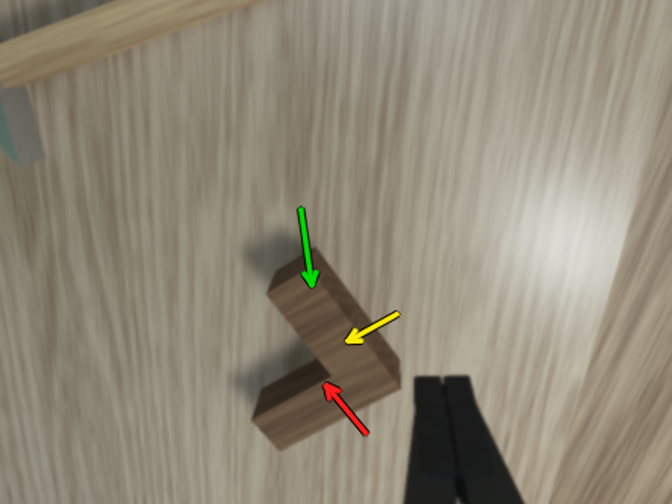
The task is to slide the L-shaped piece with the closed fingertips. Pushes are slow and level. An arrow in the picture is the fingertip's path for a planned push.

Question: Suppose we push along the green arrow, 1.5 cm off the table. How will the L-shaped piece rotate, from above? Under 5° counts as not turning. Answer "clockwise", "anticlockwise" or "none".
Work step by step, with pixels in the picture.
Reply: The push goes from (300, 209) to (311, 284).
In the picture, it goes mostly down.
The center of mass is at (326, 357).
The push's line passes through the center of mass.
Pushing down, through the center of mass, slides it with almost no turn.
Answer: none
